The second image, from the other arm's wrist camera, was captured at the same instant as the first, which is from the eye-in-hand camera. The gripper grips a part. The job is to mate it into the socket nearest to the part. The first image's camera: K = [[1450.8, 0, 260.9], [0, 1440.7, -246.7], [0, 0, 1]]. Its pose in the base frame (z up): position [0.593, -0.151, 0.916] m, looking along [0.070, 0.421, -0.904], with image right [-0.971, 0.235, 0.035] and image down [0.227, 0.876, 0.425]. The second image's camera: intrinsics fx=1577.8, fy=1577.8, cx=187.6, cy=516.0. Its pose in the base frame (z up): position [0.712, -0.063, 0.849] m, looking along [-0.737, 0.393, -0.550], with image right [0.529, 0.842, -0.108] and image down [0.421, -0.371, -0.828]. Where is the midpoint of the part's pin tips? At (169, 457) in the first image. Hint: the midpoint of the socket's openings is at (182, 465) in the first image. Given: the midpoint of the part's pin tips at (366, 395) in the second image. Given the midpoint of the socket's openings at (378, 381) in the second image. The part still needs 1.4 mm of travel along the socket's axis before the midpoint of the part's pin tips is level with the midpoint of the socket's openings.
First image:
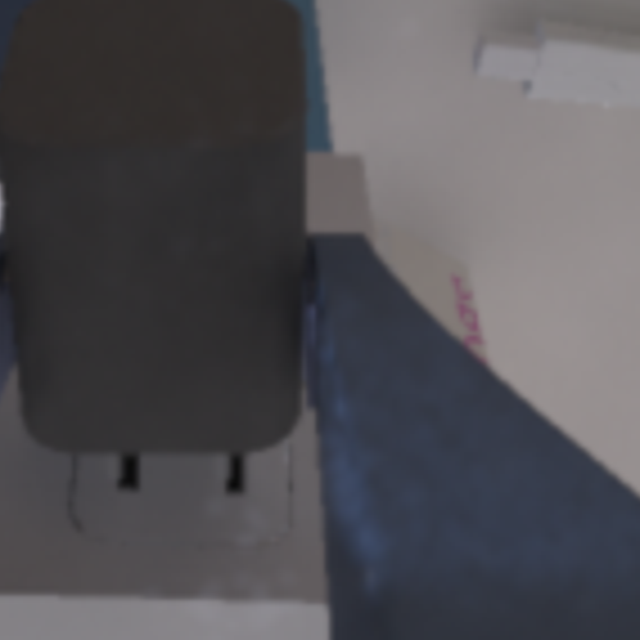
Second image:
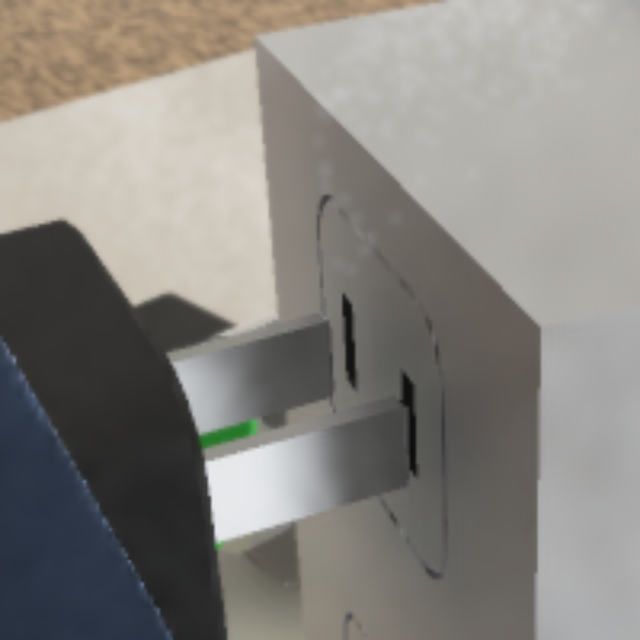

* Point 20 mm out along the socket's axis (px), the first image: (194, 345)
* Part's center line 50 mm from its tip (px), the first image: (157, 123)
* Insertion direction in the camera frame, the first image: [-0.09, 0.90, 0.42]
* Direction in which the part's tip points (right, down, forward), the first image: [0.00, 0.91, 0.41]
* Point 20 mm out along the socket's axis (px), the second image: (98, 441)
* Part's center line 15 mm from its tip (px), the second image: (160, 452)
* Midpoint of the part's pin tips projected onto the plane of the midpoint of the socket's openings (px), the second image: (385, 391)
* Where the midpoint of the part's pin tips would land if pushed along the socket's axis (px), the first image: (169, 466)
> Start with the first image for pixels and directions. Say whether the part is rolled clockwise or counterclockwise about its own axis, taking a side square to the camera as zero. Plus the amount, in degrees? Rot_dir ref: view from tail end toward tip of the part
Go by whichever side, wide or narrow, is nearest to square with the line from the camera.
Clockwise, 5.1°
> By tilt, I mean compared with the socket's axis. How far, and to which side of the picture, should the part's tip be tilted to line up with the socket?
5.3° to the left
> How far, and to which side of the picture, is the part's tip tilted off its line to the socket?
5.3° to the right
